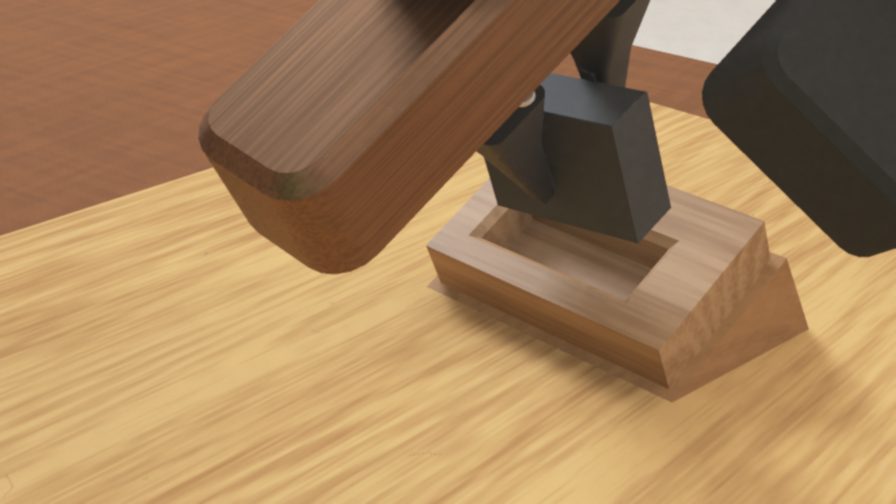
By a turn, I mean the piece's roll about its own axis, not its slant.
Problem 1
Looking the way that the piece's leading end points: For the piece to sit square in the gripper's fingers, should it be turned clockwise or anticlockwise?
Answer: Clockwise
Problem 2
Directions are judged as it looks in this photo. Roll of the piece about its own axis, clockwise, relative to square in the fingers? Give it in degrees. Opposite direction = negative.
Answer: -10
